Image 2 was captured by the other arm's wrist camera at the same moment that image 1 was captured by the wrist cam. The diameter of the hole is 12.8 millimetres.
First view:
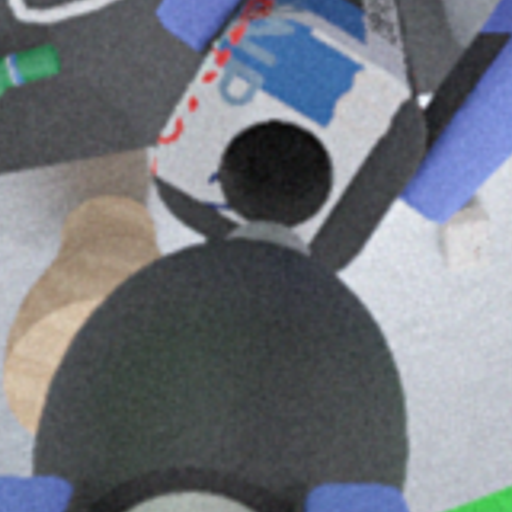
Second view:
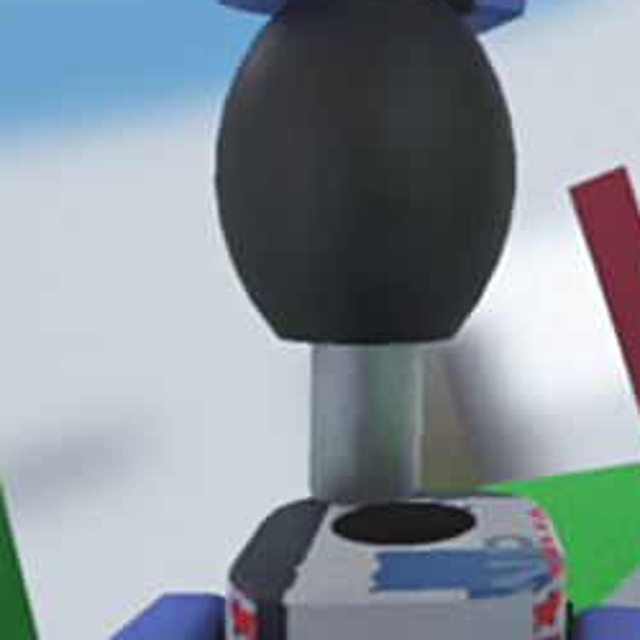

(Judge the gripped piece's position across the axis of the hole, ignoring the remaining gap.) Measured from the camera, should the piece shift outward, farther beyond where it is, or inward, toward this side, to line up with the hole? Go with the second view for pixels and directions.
Inward
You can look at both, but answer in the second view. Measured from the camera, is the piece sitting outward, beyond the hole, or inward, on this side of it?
Outward
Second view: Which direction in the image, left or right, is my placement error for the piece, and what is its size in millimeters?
Left, 3.8 mm
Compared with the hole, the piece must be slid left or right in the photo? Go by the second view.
Right
